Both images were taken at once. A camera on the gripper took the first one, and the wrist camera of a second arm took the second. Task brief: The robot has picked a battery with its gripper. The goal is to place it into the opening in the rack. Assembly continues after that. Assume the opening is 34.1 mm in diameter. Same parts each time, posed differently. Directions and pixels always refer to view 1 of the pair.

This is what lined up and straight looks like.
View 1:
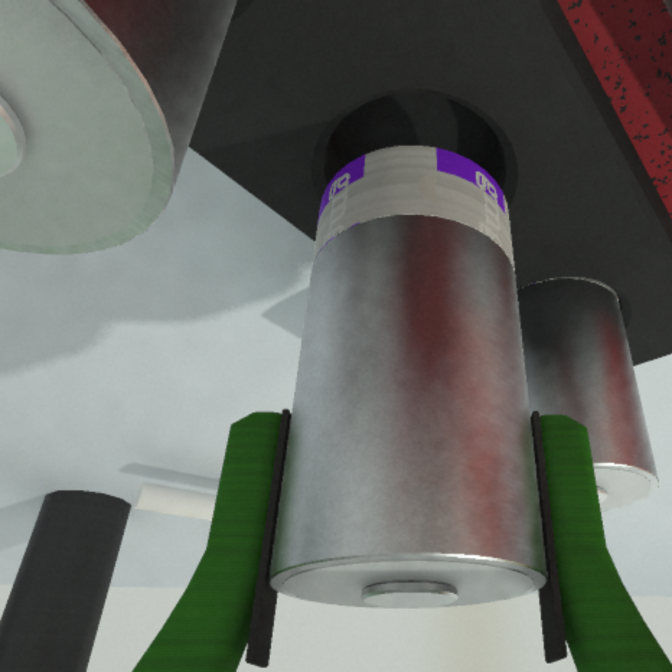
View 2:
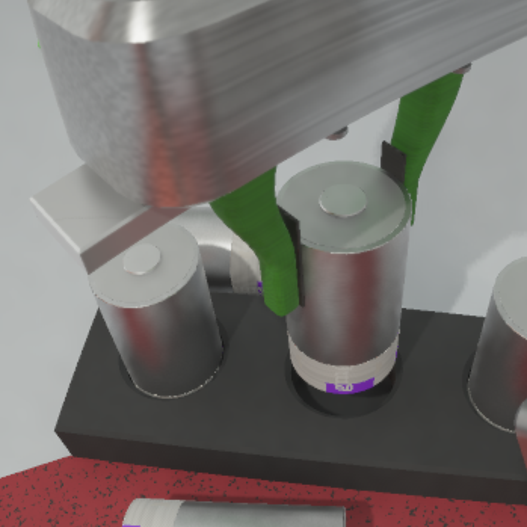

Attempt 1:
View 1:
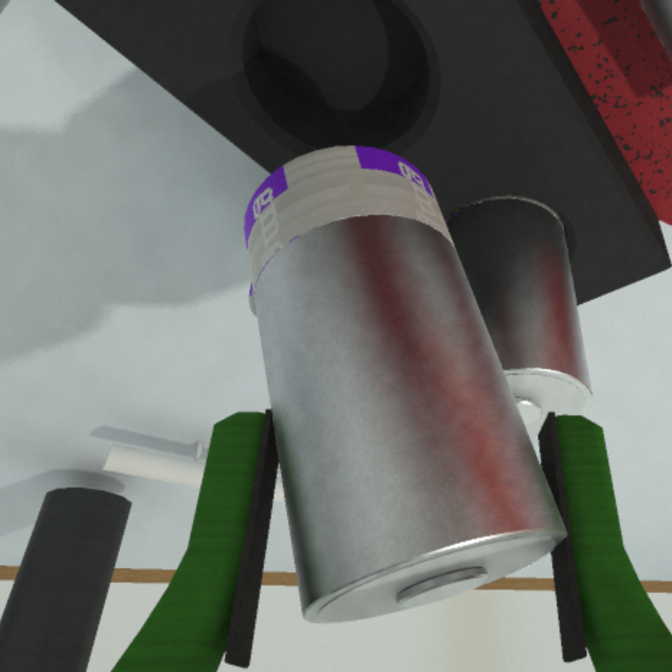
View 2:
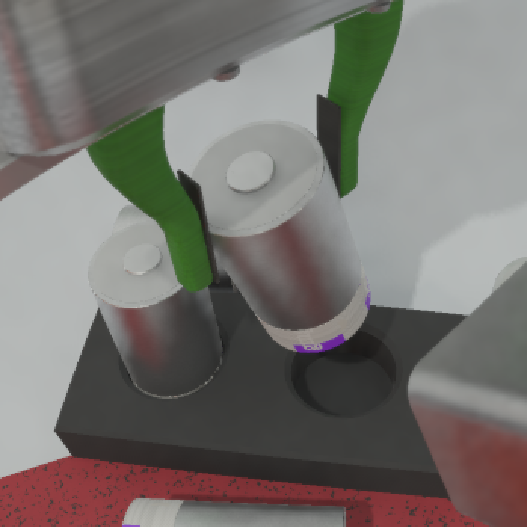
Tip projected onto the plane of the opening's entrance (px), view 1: (353, 128)

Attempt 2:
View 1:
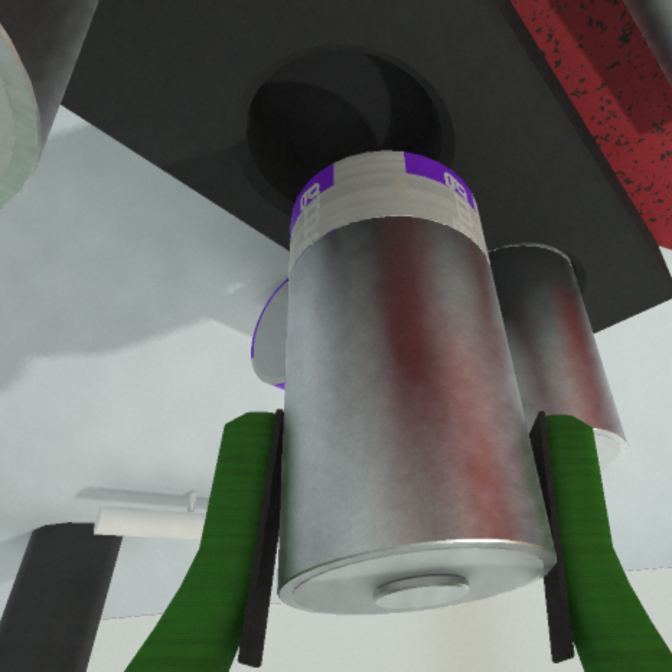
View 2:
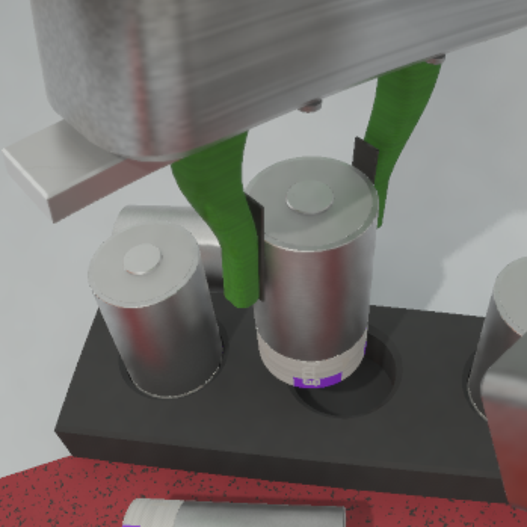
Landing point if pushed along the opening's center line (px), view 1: (382, 186)

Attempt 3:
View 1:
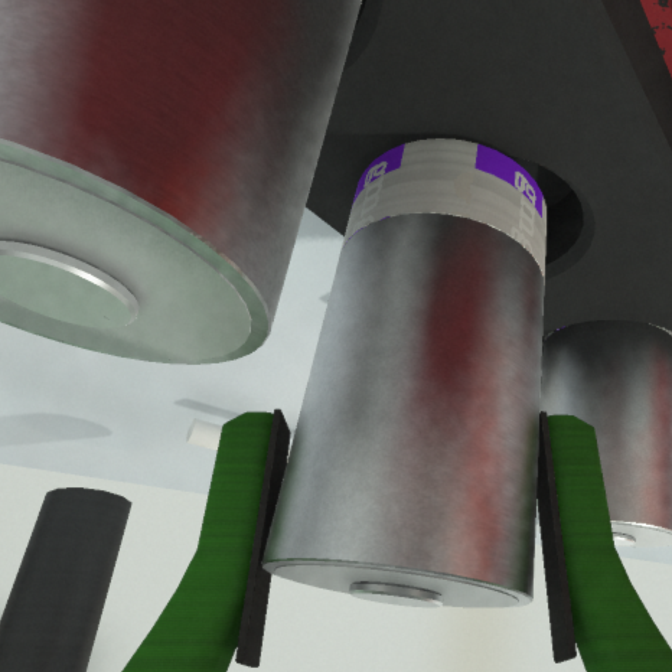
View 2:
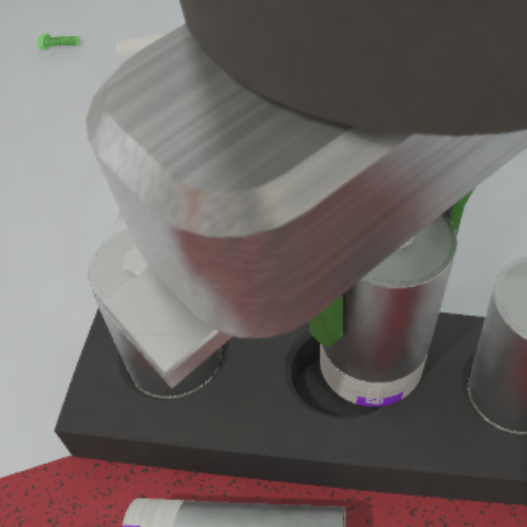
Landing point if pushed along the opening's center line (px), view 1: (451, 206)

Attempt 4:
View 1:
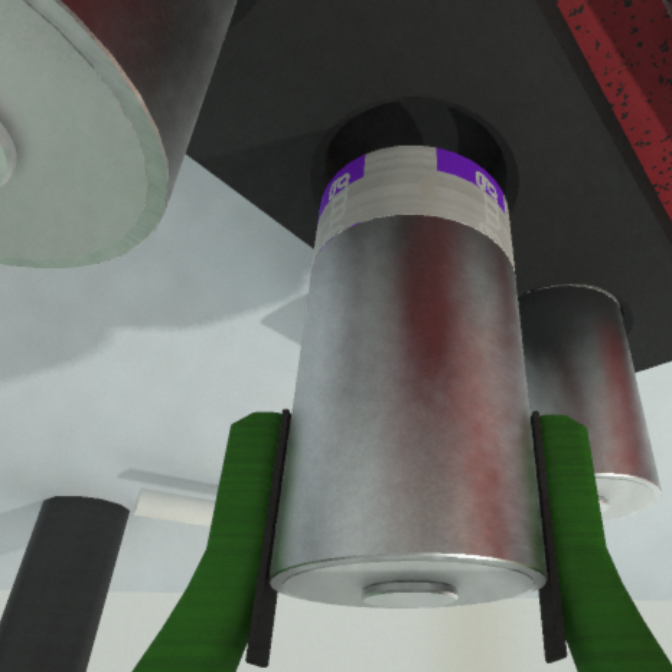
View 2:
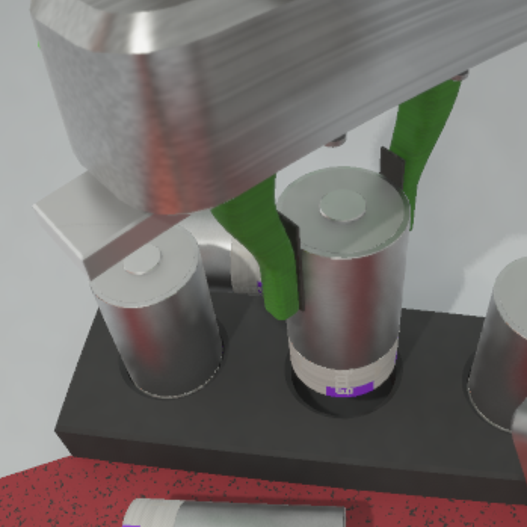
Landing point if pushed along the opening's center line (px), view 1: (415, 191)
